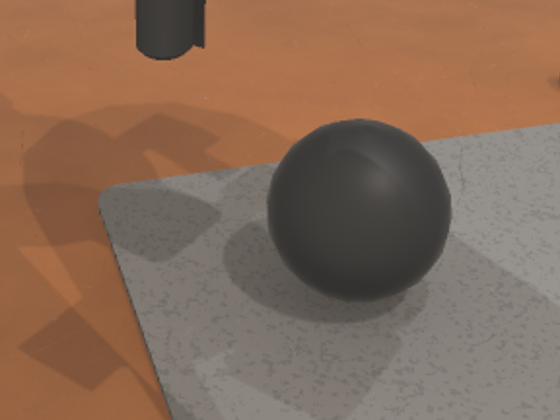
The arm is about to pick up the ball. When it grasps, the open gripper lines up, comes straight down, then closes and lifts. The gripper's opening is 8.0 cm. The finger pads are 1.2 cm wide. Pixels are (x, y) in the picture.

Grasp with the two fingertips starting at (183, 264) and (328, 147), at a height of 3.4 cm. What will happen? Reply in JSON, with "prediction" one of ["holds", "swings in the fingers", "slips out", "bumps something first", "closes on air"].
{"prediction": "bumps something first"}
